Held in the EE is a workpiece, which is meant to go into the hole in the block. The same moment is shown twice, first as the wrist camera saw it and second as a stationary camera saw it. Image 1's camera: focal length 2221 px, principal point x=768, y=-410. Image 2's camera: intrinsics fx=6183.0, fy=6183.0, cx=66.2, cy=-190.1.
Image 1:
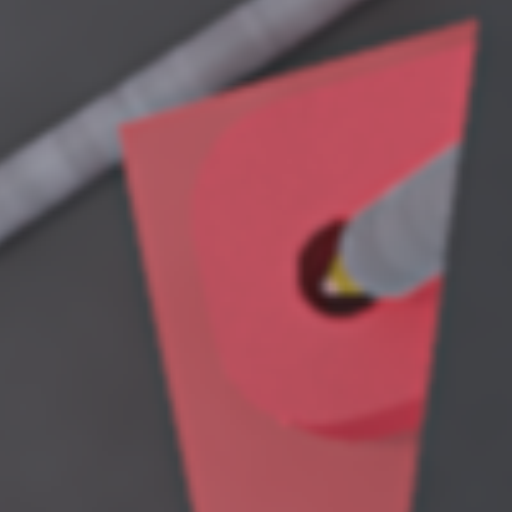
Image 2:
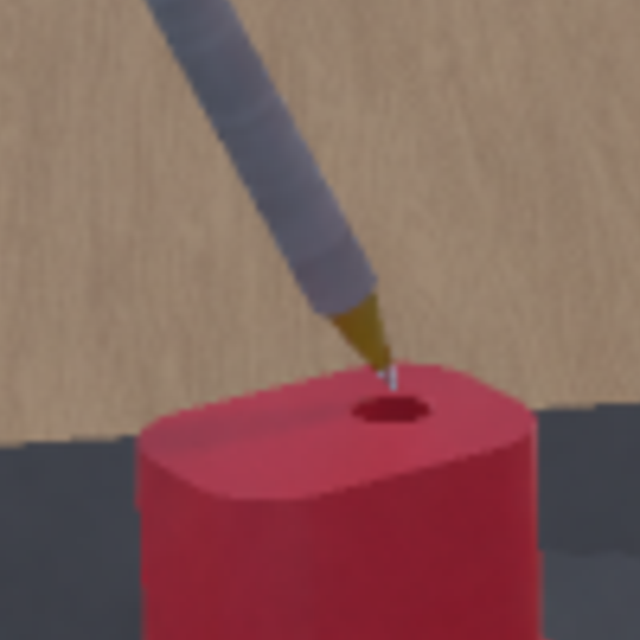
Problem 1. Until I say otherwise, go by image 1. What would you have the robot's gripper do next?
Swing the workpiece's upper end 25° left and 7° toward the bottom of the picture, pivoting on its bottom. Shift the workpiece 0.9 mm right and 1.7 mm toward the top of the picture. Then guide it straight in.
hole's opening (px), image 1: x=343, y=268
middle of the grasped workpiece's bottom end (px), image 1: x=330, y=287
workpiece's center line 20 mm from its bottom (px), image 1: x=415, y=230
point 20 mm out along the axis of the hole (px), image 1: x=317, y=238
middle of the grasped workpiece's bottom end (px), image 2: x=396, y=389
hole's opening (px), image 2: x=392, y=407
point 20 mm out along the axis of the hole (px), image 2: x=387, y=228
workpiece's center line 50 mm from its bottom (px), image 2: x=197, y=20
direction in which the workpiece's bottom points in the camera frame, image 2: [0.43, 0.79, 0.44]
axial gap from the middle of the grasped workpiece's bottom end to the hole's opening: 1.4 mm
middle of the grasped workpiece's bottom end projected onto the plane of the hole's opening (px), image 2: x=396, y=401
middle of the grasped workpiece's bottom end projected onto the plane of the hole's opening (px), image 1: x=331, y=288
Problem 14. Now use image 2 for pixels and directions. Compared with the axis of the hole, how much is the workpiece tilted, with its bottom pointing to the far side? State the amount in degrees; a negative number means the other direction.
+14
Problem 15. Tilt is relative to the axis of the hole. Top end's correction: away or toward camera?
away
